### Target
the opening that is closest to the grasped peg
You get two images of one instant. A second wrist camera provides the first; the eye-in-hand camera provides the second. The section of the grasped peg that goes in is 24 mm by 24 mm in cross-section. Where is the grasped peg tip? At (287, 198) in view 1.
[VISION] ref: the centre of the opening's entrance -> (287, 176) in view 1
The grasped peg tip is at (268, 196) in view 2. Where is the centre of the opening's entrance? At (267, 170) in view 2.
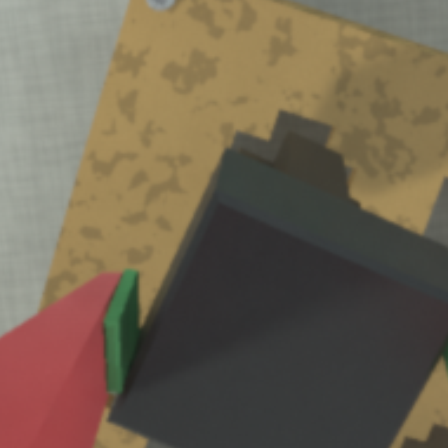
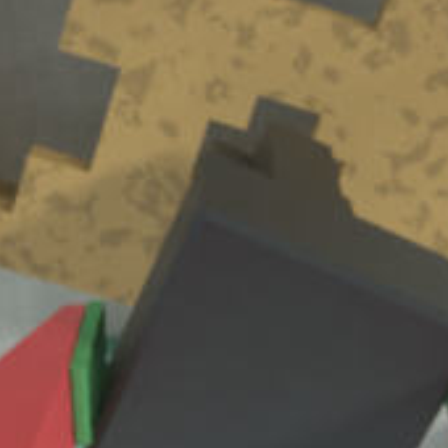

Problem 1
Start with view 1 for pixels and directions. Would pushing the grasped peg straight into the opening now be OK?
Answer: No. Roll the grasped peg 7° counterclockwise, as seen from its tail end. Then push it straight in.
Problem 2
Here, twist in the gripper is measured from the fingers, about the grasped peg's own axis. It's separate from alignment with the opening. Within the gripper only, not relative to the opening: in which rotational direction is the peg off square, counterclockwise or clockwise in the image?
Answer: Clockwise
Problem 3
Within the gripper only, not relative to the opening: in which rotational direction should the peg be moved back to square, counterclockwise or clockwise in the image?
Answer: Counterclockwise
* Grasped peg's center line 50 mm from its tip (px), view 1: (286, 296)
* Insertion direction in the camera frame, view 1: [0.02, -0.19, 0.98]
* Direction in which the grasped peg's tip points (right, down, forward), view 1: [0.02, -0.19, 0.98]
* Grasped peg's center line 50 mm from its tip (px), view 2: (274, 315)
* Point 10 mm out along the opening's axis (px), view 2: (268, 187)
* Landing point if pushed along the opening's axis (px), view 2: (267, 170)
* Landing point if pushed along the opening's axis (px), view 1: (287, 177)
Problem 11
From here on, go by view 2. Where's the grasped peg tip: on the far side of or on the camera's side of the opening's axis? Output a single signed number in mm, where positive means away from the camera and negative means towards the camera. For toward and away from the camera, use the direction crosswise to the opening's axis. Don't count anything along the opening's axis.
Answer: 0
